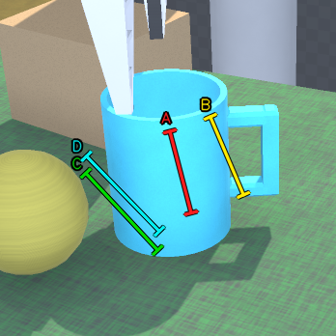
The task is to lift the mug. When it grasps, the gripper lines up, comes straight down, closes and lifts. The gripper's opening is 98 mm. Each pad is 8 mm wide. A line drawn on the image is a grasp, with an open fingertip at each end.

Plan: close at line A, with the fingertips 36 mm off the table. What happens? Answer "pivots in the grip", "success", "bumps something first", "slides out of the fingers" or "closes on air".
success
